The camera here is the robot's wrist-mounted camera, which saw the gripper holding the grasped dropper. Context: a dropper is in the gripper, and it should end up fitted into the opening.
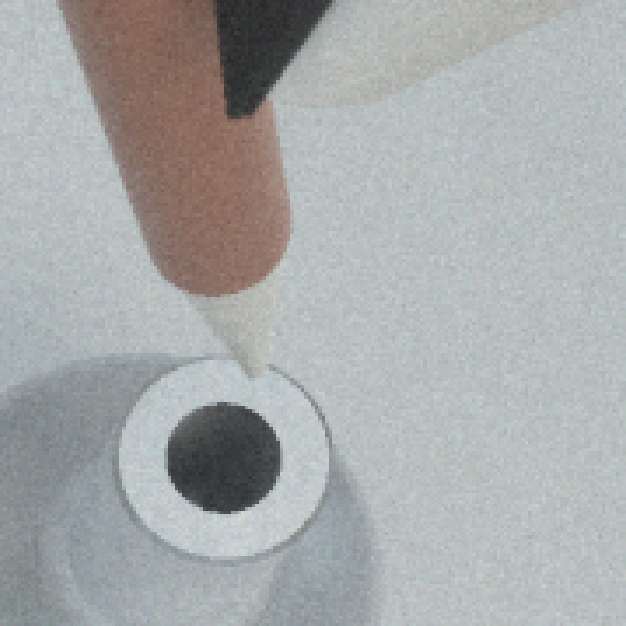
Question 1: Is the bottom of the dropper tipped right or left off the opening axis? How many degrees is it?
right, 14°

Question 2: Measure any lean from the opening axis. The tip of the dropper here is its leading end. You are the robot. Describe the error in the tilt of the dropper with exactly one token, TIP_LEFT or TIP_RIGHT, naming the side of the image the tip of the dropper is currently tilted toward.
TIP_RIGHT

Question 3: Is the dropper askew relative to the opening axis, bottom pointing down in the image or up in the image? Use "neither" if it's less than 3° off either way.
neither

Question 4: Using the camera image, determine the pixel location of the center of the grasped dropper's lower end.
[256, 369]

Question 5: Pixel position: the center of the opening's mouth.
[223, 457]

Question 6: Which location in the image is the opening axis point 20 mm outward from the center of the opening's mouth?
[291, 357]

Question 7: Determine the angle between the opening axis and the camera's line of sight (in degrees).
17°

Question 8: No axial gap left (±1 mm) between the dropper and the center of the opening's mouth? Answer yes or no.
no

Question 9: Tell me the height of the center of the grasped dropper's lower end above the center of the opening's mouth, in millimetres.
19.3 mm

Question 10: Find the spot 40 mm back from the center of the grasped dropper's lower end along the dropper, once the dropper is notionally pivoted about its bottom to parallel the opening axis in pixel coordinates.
[467, 39]

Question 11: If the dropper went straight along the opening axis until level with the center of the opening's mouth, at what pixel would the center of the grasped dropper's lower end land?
[195, 465]
